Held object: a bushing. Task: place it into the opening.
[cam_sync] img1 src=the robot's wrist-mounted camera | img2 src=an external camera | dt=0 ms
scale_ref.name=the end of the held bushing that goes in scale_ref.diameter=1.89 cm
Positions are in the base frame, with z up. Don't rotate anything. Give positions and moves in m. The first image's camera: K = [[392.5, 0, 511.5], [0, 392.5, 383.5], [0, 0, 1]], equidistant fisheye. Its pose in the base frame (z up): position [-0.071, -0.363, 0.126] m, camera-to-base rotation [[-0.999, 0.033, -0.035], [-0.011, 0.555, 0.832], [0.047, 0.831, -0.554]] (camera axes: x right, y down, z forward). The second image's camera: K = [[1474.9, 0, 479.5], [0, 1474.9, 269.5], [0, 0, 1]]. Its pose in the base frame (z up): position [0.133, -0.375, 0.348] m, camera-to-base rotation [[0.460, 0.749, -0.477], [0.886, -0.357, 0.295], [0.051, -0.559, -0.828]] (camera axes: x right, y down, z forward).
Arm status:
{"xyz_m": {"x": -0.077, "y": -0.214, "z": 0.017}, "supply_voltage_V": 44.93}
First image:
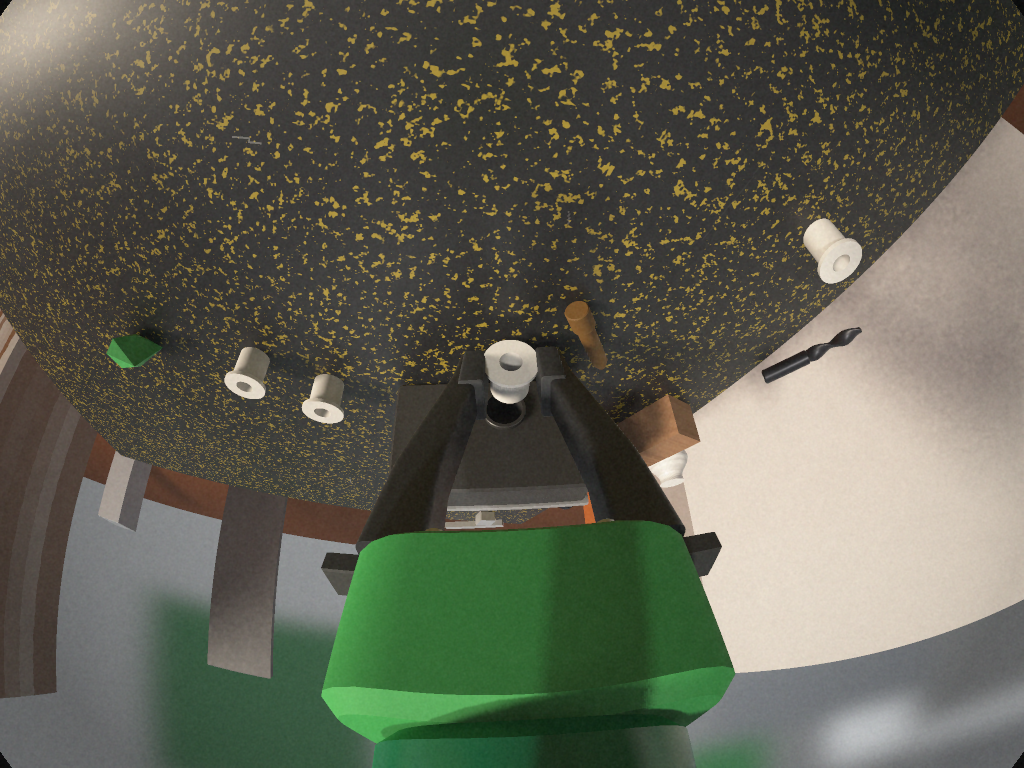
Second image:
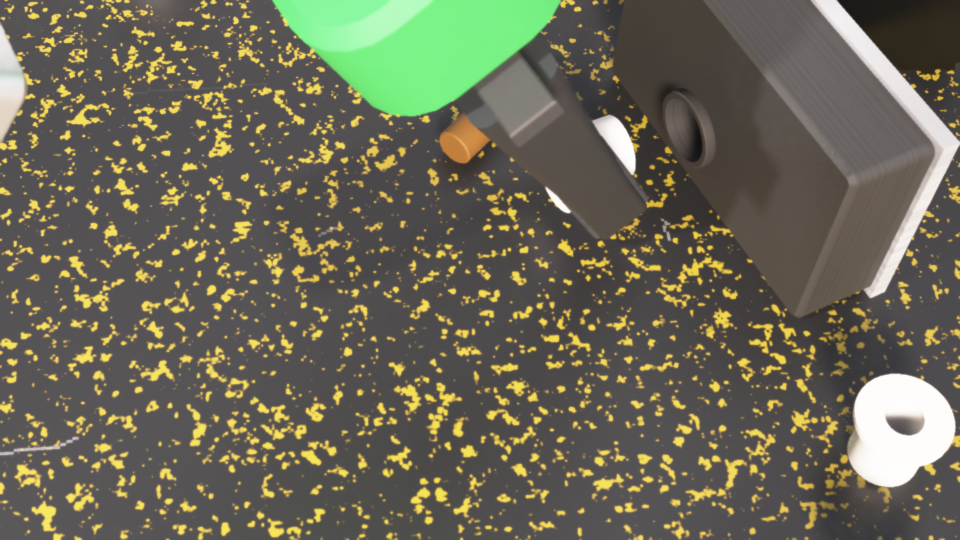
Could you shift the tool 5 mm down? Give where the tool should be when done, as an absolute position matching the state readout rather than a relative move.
{"x": -0.077, "y": -0.214, "z": 0.012}
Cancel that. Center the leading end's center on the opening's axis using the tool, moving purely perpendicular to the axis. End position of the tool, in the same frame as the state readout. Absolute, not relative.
{"x": -0.074, "y": -0.214, "z": 0.017}
